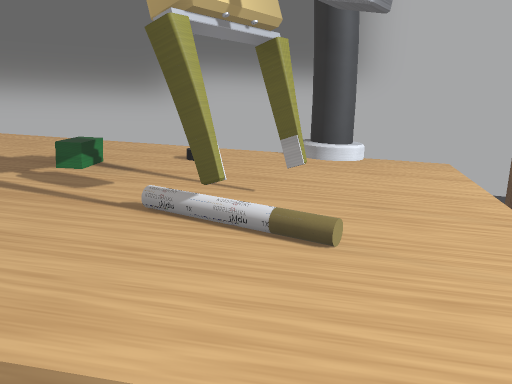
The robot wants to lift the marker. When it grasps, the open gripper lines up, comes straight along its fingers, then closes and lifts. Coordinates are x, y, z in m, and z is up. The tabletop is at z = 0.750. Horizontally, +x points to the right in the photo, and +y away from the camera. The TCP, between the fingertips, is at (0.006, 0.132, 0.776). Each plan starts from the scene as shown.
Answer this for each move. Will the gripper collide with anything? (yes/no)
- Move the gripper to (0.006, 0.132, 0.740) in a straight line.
yes
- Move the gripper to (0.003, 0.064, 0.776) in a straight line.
no
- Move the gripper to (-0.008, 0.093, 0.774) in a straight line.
no
